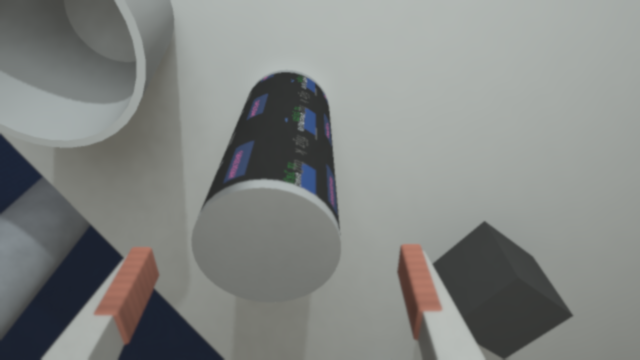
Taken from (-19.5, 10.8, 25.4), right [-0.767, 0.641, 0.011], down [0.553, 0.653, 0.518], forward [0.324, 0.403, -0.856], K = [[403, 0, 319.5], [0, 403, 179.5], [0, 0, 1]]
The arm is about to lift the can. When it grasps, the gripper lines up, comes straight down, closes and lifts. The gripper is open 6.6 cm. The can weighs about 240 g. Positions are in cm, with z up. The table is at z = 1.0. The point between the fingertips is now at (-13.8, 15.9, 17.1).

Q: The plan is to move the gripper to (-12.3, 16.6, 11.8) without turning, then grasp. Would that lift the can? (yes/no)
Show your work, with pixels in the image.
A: Open fingertips: (190, 199) and (353, 197)
Their height above the table: 10.8 cm
Way in: clear.
The fingers overlap it by 2.6 cm from their tips.
Width at the pads: 5.2 cm
Once gripped, the pads press on it head-on.
Weight: about 240 g
Center of mass: (280, 160), 0.5 cm horizontally from the middle of where it's gripped
The pads can hold that.
Answer: yes

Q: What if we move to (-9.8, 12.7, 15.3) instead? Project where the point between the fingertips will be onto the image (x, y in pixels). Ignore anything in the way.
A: (118, 225)

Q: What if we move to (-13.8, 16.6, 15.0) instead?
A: (296, 226)

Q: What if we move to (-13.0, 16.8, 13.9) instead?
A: (284, 224)
